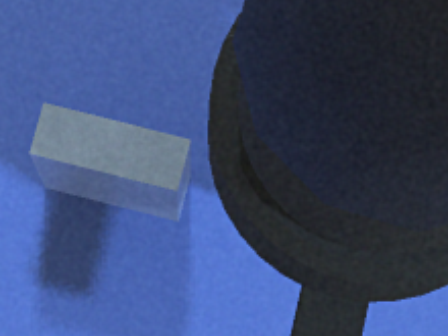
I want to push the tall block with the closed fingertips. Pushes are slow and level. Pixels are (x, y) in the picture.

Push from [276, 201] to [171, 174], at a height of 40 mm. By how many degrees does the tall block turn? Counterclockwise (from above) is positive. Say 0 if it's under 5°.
0
